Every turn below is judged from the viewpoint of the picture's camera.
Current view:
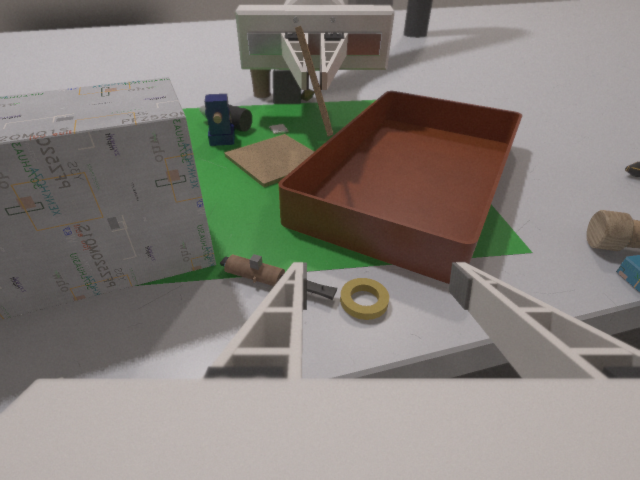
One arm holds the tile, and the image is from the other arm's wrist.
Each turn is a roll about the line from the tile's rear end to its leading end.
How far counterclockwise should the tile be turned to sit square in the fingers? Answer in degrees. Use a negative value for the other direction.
-19
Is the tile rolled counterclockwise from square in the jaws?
Yes
